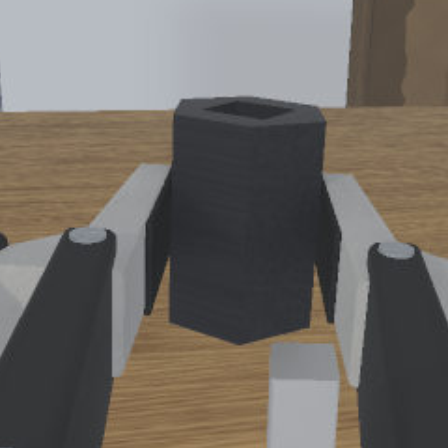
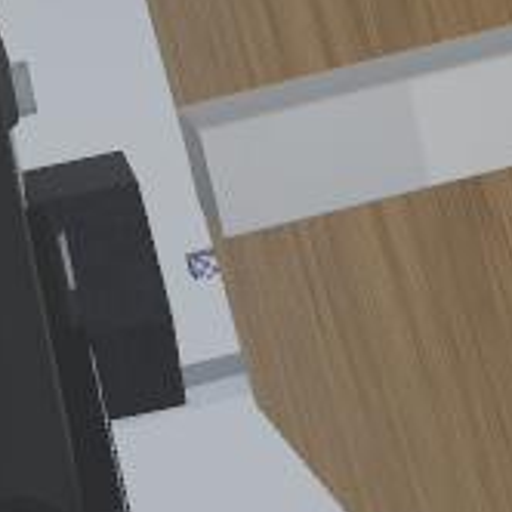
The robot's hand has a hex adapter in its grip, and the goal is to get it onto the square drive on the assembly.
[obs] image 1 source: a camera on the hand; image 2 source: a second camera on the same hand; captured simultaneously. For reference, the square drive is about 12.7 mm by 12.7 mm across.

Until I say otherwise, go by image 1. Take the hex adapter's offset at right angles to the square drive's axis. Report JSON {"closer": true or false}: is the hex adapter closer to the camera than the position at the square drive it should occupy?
{"closer": false}
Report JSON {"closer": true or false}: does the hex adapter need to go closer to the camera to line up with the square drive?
{"closer": true}
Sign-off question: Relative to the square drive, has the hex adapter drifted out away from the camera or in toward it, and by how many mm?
Out away from the camera, 6.5 mm
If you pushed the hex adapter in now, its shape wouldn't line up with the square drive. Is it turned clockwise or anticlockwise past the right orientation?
It's turned clockwise past it.
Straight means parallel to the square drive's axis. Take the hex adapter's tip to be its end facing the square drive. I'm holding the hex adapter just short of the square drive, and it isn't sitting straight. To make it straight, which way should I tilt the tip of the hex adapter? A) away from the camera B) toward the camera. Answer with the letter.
A
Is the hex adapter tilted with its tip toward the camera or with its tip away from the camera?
It's tilted 2° with its tip toward the camera.
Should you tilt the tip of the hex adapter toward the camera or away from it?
away
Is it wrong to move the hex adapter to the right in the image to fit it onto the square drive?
No
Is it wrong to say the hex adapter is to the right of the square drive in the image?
Yes
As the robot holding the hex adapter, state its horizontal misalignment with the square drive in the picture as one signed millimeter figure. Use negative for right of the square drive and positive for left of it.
+13.0 mm
